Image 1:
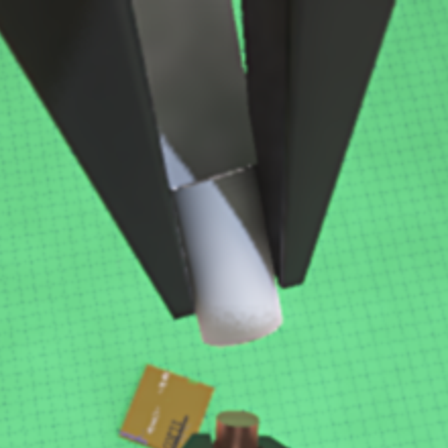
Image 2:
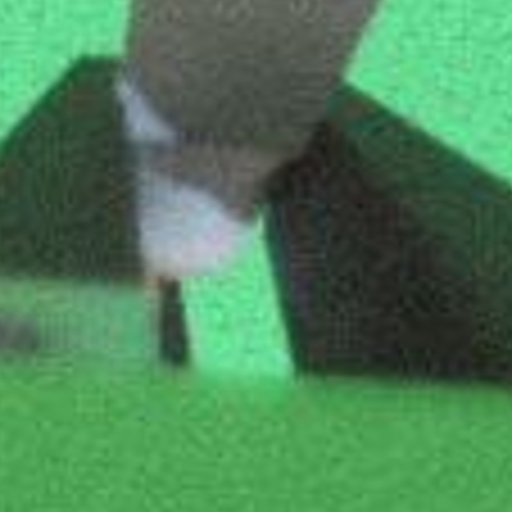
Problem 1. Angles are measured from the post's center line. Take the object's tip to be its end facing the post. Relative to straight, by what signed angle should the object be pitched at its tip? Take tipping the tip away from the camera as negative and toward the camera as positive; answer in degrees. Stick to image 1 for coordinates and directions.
+3.2°
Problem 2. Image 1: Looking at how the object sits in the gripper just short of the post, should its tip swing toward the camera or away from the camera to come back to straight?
Its tip should swing 3.2° toward the camera.
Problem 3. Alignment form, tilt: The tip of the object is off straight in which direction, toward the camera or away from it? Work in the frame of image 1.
The tip is off straight by 3.2° away from the camera.
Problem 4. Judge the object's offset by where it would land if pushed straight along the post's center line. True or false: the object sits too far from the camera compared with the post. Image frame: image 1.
True
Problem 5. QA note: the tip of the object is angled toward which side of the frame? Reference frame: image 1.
Right
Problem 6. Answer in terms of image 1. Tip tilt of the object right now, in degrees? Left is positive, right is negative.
-16.3°
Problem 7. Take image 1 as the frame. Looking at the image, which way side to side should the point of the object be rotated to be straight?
Left
